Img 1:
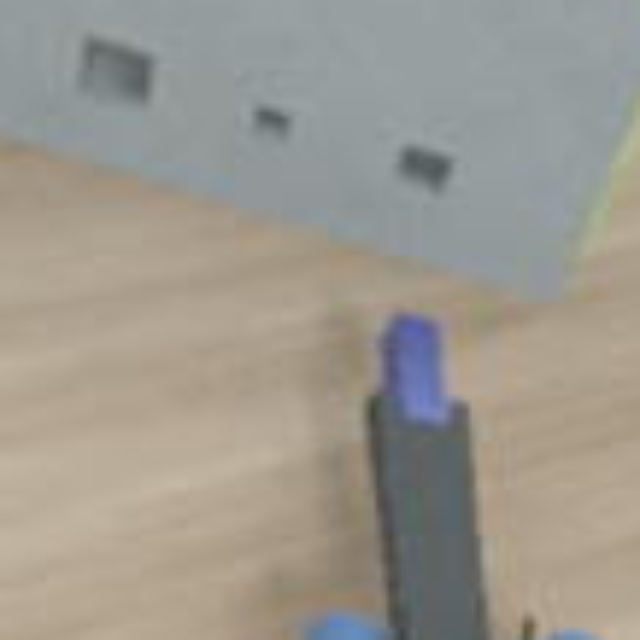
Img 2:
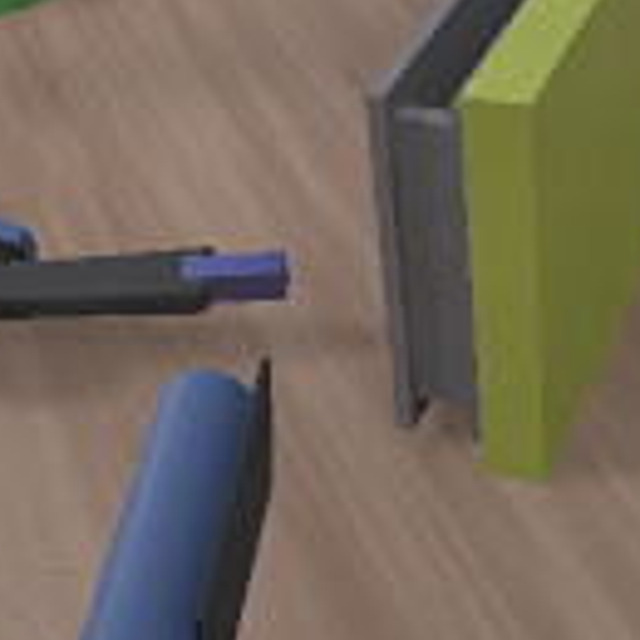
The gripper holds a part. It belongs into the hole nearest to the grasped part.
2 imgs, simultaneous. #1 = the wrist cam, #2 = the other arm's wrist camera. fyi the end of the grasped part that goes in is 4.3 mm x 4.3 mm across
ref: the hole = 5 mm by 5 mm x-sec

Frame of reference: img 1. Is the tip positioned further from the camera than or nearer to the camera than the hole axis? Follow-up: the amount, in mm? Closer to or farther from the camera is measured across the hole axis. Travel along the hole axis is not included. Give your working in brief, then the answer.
Img 1: tip at (408, 329), hole at (422, 171)
Img 2: tip at (285, 275), hole at (440, 268)
Let g be the gap along the axis, d the offset away from img 1's camera, and s the offset to the right in img 1
s ≈ 2.3 mm
In img 1 it looks 14.4 mm out along the axis: 0.61 g + 0.79 d - 0.01 s = 14.4
In img 2 it looks 19.0 mm out along the axis: 0.95 g - 0.16 d + 0.27 s = 19.0
Solving: g = 19.8 mm, d = 2.9 mm
=> further, 2.9 mm
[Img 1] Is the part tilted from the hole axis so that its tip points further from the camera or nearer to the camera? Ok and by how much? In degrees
nearer, 4°
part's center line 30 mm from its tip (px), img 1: (436, 594)
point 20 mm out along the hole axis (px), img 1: (389, 302)
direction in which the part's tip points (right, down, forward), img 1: [-0.10, -0.85, 0.51]
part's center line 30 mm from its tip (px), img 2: (50, 288)
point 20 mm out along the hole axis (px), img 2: (289, 247)
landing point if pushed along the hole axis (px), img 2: (434, 296)
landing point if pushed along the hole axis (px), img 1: (438, 199)
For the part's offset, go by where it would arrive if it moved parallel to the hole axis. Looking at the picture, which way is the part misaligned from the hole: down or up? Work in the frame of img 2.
Down
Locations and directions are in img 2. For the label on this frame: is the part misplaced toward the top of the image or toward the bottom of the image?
Bottom
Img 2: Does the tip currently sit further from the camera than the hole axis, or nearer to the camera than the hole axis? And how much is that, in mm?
nearer, 0.5 mm
